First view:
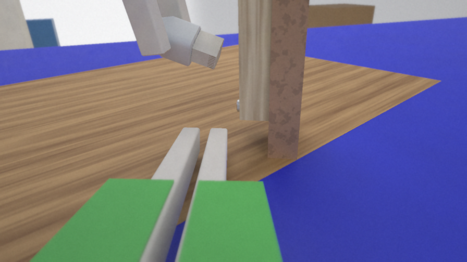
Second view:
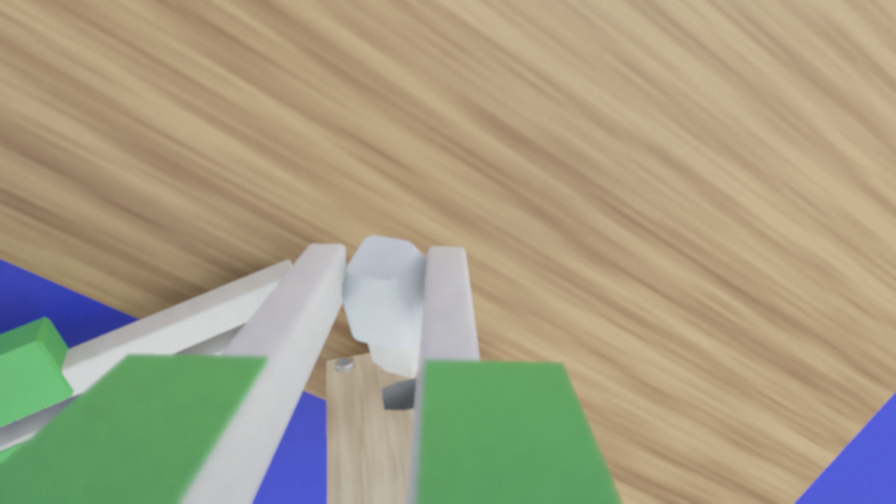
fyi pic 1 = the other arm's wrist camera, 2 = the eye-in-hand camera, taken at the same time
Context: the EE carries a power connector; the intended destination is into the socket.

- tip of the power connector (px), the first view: [218, 55]
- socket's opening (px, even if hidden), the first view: [244, 59]
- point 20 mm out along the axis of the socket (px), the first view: [207, 58]
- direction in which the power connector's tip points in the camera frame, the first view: [0.94, 0.34, 0.04]
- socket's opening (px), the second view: [405, 394]
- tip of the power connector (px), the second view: [401, 352]
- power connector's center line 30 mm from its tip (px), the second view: [383, 271]
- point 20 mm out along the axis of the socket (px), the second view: [394, 330]
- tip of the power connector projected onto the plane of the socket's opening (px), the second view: [408, 397]
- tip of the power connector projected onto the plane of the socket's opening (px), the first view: [244, 56]

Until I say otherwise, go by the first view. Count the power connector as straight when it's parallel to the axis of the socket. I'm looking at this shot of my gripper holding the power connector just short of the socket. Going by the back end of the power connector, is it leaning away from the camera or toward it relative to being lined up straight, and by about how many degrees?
Toward the camera, 6.7°

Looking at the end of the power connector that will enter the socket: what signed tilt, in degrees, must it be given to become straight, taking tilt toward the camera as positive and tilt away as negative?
6.7°

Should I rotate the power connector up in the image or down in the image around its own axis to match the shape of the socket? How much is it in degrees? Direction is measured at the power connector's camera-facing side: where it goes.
up, 31.3 deg

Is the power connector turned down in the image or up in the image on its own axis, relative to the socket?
down

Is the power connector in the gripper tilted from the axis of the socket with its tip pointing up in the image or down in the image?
down

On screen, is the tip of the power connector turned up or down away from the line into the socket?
down
